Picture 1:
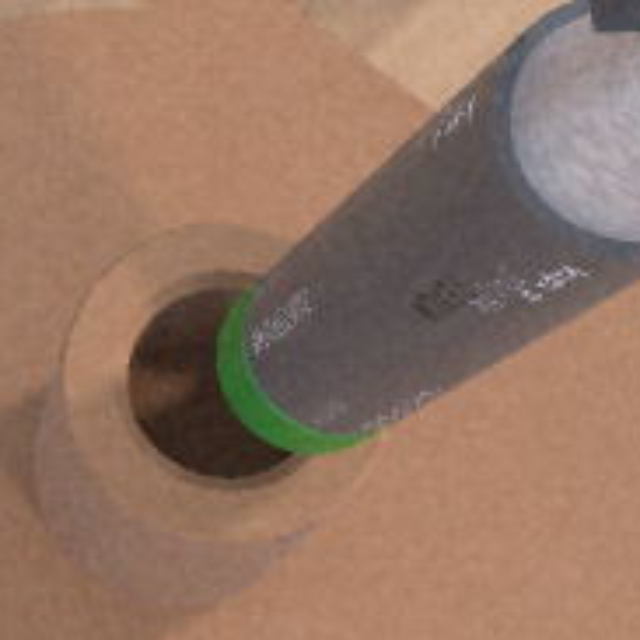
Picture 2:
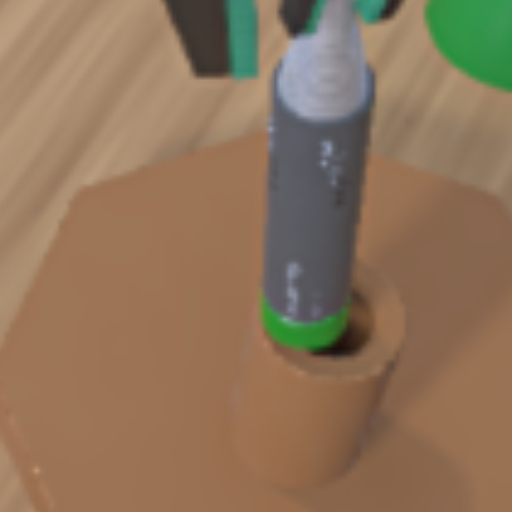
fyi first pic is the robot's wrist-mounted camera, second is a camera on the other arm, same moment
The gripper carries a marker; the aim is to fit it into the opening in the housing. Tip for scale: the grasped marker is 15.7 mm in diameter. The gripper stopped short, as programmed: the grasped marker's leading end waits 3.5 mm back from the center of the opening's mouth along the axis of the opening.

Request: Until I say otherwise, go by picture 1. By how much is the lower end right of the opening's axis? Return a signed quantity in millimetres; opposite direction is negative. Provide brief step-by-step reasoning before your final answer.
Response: Lower end at (306, 363), opening at (226, 379)
Gap along the axis ≈ 3.5 mm
Pushed straight in, it lands at (300, 373)
Its miss has a component of 73.8 px right
Scale that way ≈ 11.92 px/mm
Offset = 73.8 / 11.92 = 6.2 mm
=> 6.2
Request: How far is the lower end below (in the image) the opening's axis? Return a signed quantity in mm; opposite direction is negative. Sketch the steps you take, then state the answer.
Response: Lower end at (306, 363), opening at (226, 379)
Gap along the axis ≈ 3.5 mm
Pushed straight in, it lands at (300, 373)
Its miss has a component of 5.3 px up in the image
Scale that way ≈ 11.53 px/mm
Offset = 5.3 / 11.53 = 0.5 mm
=> -0.5
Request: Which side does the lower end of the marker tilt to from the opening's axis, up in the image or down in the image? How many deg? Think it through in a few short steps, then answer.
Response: Lower end at (306, 363)
50 mm back along its center line: (525, 201)
If it were straight, that would be at (436, 184)
The difference has a component of 16.6 px down in the image
At about 15.28 px/mm, that's 16.6 / 15.28 = 1.1 mm
Its top leans asin(1.1 / 50) = 1° that way, so its lower end points up in the image
=> 1 degree up
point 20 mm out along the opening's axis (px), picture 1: (260, 322)
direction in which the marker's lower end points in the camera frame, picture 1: [-0.06, 0.21, 0.98]
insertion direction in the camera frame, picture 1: [0.05, 0.23, 0.97]
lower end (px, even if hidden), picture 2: (304, 314)
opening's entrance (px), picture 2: (331, 314)
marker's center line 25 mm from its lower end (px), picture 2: (310, 236)
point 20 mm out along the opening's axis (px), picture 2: (350, 253)
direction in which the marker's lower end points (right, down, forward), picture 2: [0.07, 0.53, 0.84]
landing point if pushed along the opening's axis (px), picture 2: (301, 324)
